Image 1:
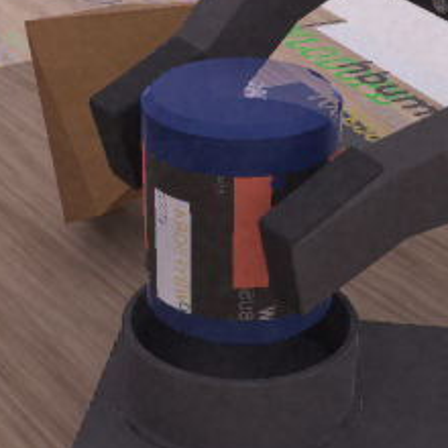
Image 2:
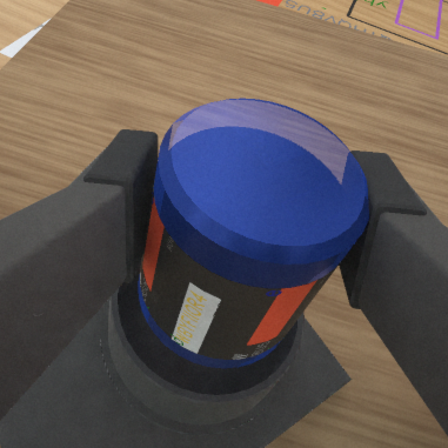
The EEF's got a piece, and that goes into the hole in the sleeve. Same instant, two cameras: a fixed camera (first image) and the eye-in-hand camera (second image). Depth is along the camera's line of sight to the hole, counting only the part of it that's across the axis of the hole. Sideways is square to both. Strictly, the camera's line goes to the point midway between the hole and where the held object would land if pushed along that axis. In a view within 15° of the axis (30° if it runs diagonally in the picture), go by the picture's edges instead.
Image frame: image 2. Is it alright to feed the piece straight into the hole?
Yes. It's lined up and straight, so guide it straight in.
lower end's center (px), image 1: [238, 300]
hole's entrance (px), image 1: [240, 316]
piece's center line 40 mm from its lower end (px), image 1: [241, 126]
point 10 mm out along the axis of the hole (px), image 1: [241, 276]
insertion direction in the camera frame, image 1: [0.00, 0.87, 0.49]
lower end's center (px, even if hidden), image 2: [215, 291]
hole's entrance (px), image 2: [210, 297]
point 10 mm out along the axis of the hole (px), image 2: [218, 278]
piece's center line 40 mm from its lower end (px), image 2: [257, 190]
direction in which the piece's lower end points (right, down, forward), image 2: [-0.19, 0.68, 0.71]
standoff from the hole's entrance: 3.7 mm
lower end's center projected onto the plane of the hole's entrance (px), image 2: [212, 298]
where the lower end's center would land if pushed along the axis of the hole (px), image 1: [238, 315]

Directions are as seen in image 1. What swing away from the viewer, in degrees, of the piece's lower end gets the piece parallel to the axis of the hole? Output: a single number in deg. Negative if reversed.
0
